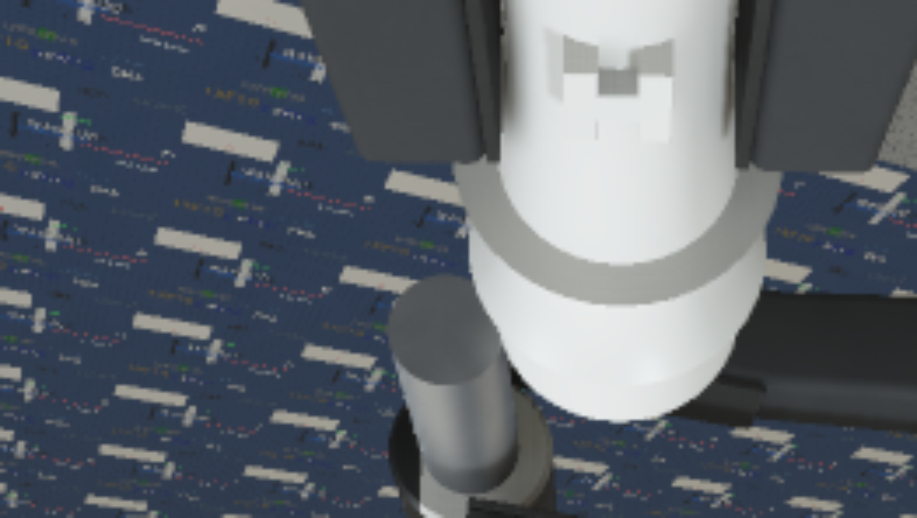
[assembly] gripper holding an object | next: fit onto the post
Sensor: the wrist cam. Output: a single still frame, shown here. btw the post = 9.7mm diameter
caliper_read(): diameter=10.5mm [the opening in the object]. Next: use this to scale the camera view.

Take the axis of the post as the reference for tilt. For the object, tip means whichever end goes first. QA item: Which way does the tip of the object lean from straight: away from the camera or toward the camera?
The tip leans 2.5° toward the camera.
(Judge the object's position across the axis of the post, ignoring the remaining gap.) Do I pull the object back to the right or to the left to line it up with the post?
left
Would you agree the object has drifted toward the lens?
No
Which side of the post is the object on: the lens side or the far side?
the far side
